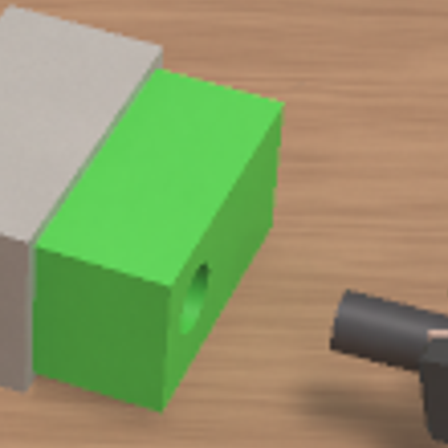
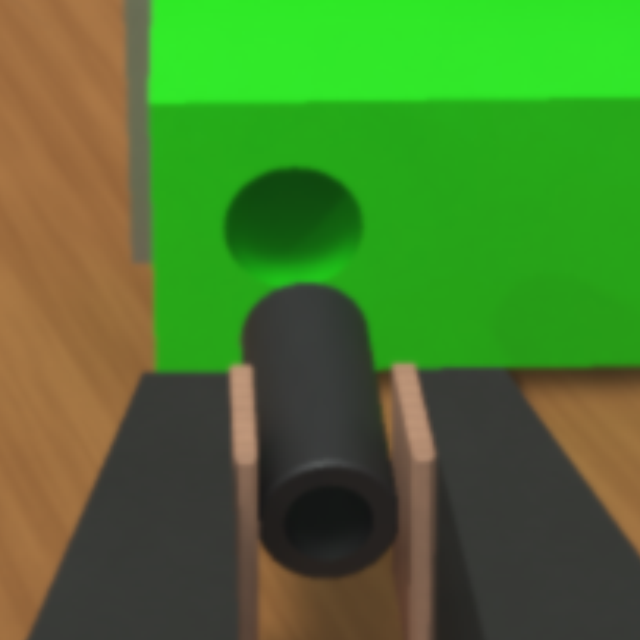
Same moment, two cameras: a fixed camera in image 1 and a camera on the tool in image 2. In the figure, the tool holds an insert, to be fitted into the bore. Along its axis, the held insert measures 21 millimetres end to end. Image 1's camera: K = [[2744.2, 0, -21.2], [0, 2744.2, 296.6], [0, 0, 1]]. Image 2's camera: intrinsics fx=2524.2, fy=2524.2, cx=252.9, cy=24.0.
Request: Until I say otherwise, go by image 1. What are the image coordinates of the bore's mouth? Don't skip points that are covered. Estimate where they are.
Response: x=195, y=298

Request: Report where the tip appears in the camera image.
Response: x=340, y=320

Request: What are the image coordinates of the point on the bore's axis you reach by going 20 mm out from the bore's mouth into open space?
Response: x=328, y=338

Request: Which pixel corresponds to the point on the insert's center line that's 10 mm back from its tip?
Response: x=409, y=338

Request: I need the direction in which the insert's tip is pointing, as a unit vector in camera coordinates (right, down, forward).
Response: [-0.92, -0.24, 0.31]

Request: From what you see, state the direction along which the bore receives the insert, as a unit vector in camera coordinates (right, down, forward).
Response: [-0.91, -0.28, 0.31]

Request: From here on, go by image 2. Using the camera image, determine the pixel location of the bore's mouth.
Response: x=293, y=227

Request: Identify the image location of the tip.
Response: x=304, y=337

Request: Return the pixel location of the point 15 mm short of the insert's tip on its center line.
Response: x=321, y=464

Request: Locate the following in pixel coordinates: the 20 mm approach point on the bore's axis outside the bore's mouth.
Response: x=304, y=375

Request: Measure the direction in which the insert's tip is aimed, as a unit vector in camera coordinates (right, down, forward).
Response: [-0.05, -0.42, 0.91]

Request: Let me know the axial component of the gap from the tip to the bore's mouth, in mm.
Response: 21.4

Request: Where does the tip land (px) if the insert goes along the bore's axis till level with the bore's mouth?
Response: x=293, y=182

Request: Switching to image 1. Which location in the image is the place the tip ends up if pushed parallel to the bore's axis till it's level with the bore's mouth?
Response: x=196, y=277

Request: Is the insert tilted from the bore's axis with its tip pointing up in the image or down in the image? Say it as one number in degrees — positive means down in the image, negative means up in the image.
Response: 2

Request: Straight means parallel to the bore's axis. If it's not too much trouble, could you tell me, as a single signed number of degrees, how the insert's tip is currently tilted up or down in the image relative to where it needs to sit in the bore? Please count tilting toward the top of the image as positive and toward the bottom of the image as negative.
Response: -2°

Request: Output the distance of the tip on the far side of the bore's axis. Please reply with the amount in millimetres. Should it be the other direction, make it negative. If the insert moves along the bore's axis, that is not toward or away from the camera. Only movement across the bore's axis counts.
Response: -2.8

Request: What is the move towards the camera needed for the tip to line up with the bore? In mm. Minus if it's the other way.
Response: -2.8

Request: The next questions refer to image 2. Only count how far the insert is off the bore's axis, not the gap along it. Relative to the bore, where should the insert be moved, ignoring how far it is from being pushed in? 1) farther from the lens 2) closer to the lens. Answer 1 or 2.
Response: 1

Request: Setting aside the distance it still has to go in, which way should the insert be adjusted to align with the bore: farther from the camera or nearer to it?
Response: Farther
